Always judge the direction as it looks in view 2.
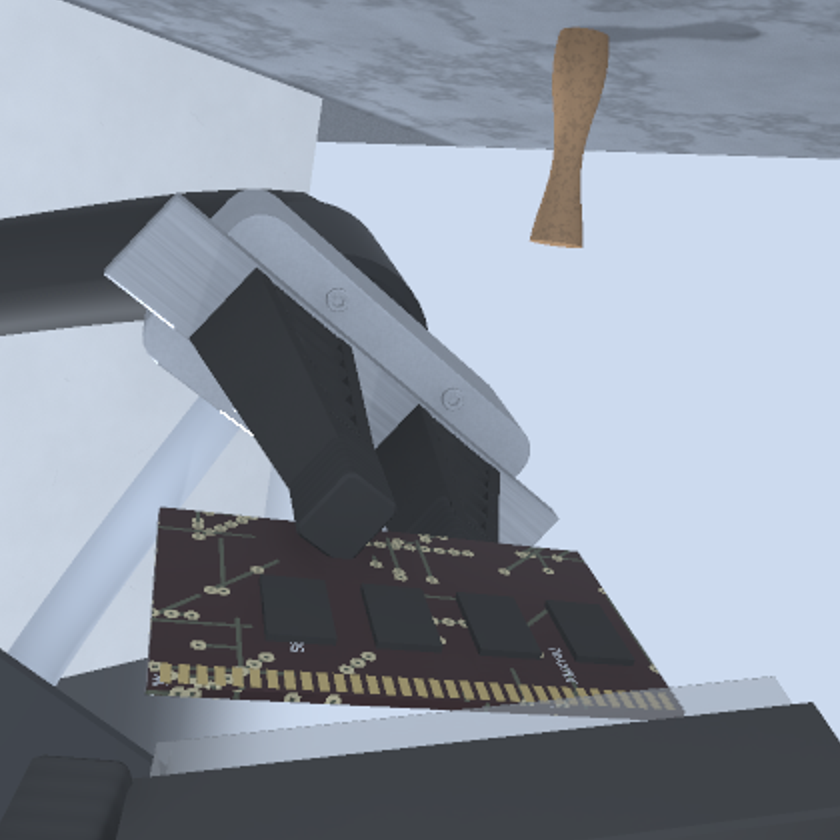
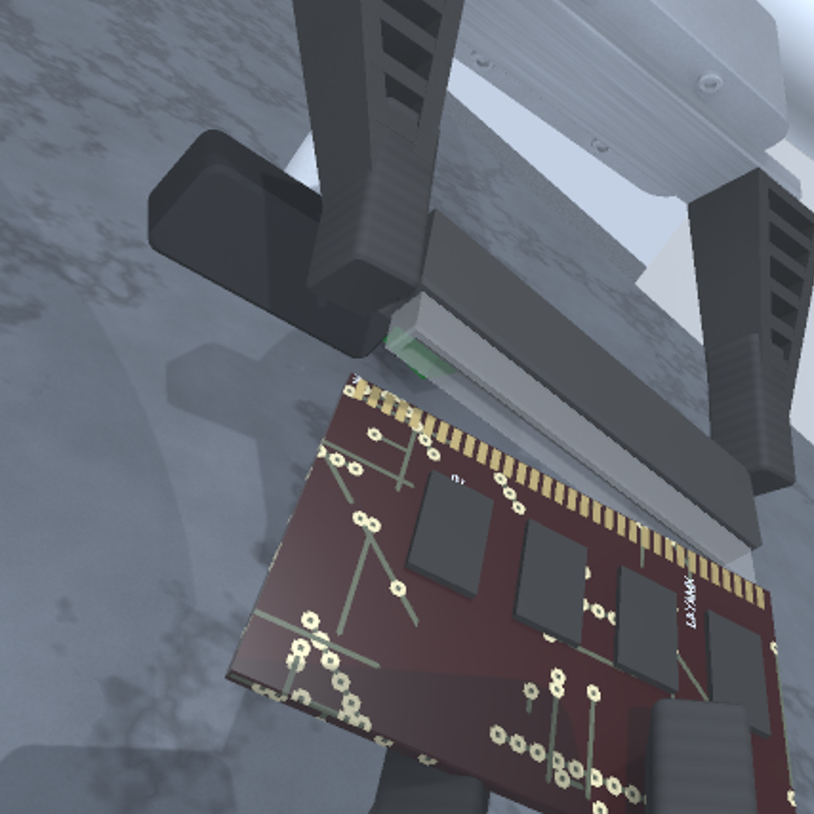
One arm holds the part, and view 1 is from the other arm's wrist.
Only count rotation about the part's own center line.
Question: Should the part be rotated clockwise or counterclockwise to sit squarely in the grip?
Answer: Counterclockwise
